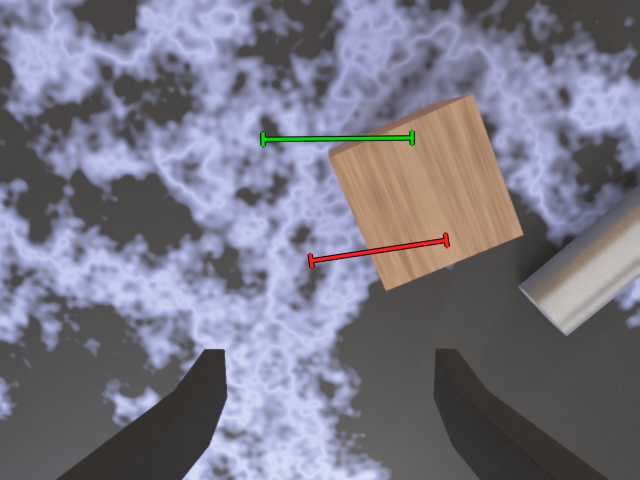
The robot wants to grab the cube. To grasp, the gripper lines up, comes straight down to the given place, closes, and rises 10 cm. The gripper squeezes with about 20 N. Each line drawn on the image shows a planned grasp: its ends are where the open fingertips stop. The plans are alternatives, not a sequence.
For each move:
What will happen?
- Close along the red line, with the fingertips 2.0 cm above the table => A finger hits the cube on the way in.
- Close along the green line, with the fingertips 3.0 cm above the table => A finger hits the cube on the way in.
